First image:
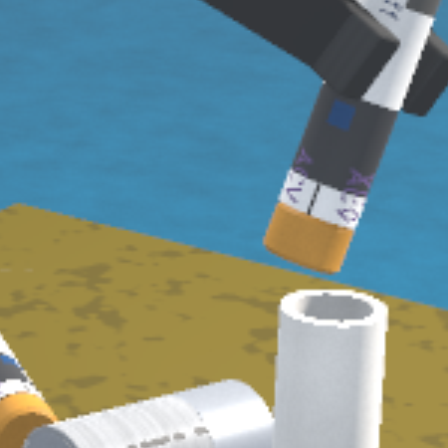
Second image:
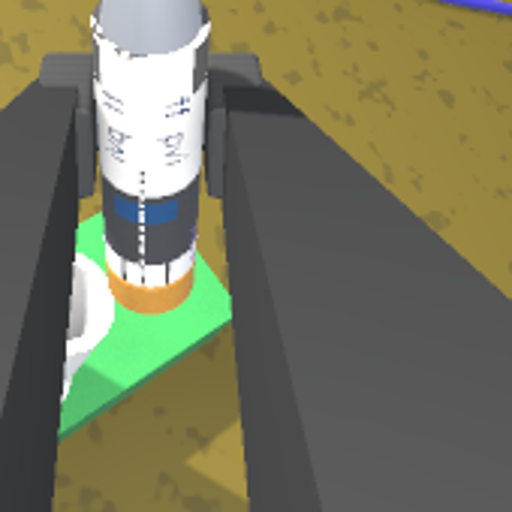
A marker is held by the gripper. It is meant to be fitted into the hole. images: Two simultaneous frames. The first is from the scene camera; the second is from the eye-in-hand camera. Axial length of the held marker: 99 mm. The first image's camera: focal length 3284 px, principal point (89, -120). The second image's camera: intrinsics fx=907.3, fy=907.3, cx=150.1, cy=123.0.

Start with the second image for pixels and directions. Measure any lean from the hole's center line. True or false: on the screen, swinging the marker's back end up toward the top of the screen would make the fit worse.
True
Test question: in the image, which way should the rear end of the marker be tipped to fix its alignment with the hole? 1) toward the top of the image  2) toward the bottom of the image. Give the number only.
2
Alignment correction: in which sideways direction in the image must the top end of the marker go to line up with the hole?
Right
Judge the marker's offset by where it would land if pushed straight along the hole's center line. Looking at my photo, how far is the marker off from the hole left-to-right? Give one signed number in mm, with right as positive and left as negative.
+13.3 mm
